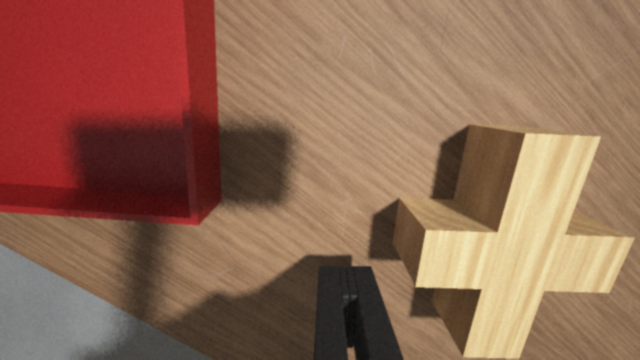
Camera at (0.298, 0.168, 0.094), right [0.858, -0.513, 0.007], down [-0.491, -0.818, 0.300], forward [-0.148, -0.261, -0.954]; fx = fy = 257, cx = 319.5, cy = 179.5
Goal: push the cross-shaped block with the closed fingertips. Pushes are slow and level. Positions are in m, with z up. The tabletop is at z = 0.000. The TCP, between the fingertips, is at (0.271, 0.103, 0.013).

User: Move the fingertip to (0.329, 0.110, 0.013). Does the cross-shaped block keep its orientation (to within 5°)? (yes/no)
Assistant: no
